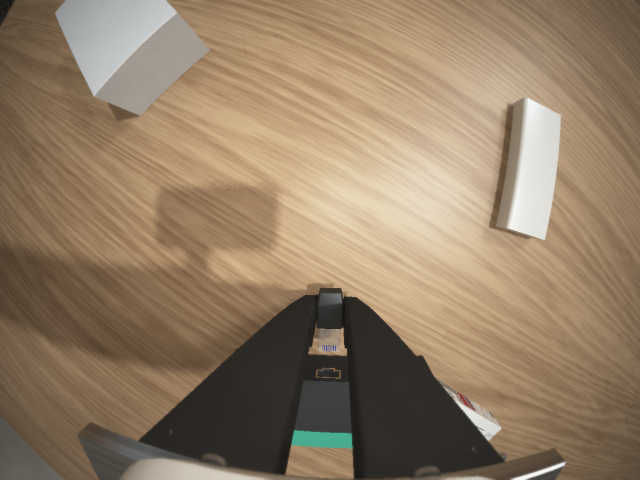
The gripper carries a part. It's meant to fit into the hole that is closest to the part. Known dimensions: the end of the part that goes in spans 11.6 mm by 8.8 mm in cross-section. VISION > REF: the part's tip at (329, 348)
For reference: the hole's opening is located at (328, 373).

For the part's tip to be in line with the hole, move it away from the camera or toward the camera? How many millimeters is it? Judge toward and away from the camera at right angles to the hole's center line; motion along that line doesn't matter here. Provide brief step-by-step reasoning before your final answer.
Tip at (329, 348), hole at (328, 373)
Gap along the axis ≈ 12.8 mm
Pushed straight in, it lands at (328, 368)
Its miss has a component of 5.8 px away from the camera
Scale that way ≈ 0.89 px/mm
Offset = 5.8 / 0.89 = 6.5 mm
Final answer: Toward, 6.5 mm
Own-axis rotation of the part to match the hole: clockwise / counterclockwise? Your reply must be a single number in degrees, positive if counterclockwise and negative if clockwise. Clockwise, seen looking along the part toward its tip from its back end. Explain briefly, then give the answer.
Across its tip, its midline runs from (318, 348) to (339, 349)
Matched to the hole, that would run from (318, 348) to (339, 349)
So it's rolled about 0°
Final answer: 0
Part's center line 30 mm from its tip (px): (330, 298)
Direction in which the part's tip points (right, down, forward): [-0.01, 0.99, 0.11]
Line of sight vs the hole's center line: 58°
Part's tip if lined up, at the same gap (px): (329, 354)
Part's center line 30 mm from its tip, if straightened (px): (331, 298)
